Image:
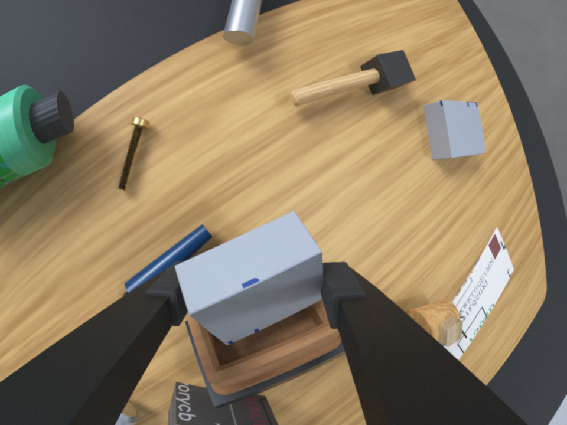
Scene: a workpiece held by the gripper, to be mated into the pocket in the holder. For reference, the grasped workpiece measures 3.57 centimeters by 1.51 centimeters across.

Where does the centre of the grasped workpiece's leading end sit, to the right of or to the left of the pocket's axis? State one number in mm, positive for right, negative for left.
3
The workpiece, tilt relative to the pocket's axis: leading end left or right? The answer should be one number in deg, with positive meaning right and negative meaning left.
7.2
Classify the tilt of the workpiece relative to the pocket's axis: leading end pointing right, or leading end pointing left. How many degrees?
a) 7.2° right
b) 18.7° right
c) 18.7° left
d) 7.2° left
a
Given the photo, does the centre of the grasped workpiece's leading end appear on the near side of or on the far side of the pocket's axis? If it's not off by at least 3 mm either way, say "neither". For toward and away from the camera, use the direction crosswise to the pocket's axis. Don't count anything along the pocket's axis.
far side
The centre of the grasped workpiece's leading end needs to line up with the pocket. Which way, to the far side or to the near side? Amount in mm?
near side, 4 mm
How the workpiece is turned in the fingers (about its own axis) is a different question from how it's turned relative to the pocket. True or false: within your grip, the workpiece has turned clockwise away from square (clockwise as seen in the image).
False
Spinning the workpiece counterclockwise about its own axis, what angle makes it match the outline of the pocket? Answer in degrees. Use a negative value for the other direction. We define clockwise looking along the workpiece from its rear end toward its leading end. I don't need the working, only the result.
-1.0
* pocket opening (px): (262, 321)
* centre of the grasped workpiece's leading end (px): (266, 304)
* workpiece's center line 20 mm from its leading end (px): (253, 279)
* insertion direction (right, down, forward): [0.01, 0.66, 0.75]
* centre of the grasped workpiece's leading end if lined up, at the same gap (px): (260, 315)
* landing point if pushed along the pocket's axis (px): (267, 310)
